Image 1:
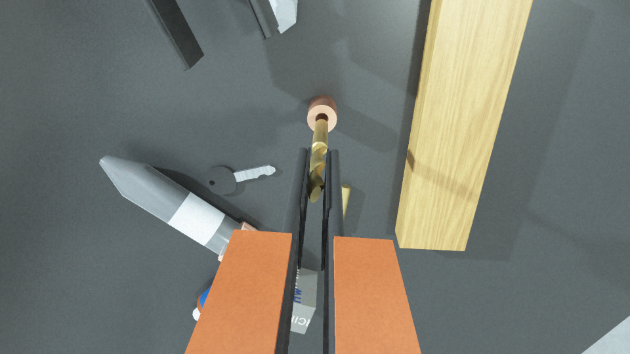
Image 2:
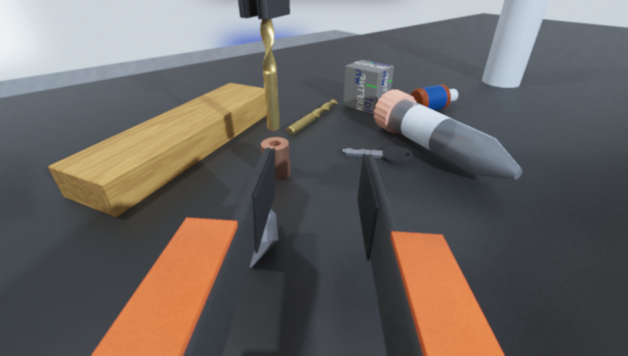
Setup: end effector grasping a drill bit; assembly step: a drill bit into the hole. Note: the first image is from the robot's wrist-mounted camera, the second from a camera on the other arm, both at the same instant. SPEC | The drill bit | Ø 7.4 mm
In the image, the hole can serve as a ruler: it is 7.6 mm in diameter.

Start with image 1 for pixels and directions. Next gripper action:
It's lined up and straight, so guide it straight in.
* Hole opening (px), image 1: (321, 119)
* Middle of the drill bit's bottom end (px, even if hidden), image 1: (321, 125)
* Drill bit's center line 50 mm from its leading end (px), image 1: (318, 163)
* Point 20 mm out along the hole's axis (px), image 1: (321, 131)
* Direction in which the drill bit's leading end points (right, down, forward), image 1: [0.04, -0.45, 0.89]
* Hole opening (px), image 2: (274, 143)
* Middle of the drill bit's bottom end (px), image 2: (273, 128)
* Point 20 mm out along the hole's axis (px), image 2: (272, 113)
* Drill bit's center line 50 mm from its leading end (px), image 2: (267, 39)
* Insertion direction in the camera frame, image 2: [0.00, 0.83, 0.55]
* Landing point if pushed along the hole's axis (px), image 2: (274, 143)
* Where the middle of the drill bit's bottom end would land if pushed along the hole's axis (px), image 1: (321, 119)
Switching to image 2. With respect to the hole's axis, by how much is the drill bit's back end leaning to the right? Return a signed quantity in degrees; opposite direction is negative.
0
